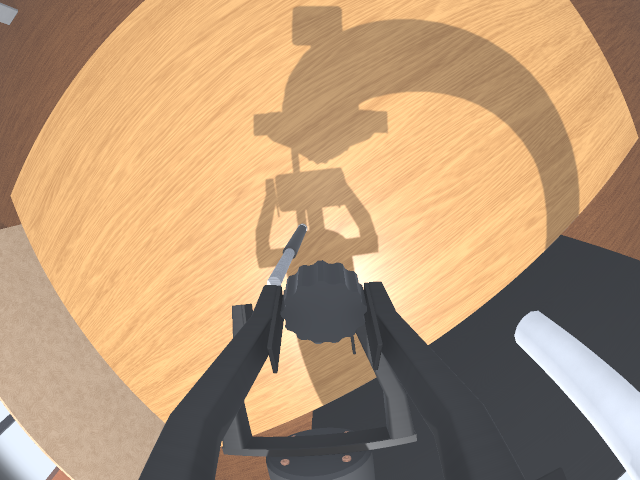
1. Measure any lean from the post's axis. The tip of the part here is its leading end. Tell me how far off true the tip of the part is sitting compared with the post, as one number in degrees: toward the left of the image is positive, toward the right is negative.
6°
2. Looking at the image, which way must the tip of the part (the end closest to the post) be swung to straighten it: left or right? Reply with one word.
right
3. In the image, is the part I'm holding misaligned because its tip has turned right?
No
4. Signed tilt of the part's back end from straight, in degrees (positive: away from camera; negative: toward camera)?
+15°
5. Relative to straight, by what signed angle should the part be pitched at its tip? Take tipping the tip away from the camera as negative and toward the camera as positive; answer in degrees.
-15°
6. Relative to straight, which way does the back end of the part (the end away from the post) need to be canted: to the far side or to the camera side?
Camera side
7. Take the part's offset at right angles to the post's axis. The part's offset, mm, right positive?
22.5 mm
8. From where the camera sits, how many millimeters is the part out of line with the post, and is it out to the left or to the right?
22.5 mm, to the right
